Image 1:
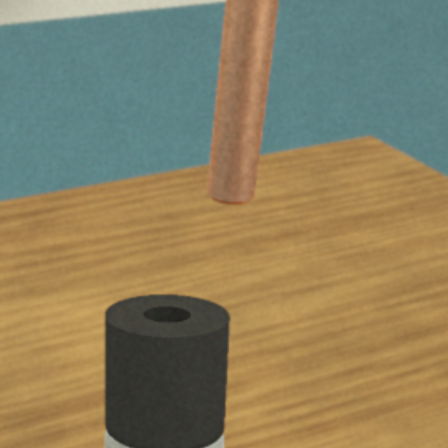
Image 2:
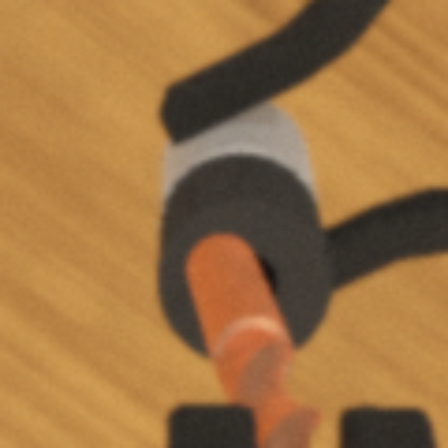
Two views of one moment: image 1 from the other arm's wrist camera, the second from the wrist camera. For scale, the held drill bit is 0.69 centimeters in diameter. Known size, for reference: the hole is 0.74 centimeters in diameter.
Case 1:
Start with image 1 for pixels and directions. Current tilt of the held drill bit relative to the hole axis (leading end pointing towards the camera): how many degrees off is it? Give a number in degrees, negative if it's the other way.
-6
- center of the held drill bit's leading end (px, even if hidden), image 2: (221, 267)
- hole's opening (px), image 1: (167, 314)
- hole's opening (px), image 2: (244, 284)
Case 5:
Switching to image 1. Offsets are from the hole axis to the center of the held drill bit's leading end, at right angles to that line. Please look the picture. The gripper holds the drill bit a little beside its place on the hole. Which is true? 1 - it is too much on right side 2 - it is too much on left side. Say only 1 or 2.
1
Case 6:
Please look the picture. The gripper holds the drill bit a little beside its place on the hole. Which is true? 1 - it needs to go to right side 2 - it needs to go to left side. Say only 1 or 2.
2
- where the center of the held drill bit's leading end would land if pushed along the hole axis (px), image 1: (224, 317)
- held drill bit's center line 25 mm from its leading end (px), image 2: (245, 335)
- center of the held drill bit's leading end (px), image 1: (230, 198)
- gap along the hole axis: 18 mm
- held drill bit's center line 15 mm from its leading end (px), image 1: (241, 95)
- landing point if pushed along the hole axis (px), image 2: (218, 211)
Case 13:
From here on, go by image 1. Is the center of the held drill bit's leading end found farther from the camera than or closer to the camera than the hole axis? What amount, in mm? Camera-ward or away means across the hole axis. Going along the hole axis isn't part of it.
0 mm
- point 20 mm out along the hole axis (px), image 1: (170, 186)
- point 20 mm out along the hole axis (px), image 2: (249, 351)
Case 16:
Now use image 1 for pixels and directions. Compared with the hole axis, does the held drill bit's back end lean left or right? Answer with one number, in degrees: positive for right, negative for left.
+3
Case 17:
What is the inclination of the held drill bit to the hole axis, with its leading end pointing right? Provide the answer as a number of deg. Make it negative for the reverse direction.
-3
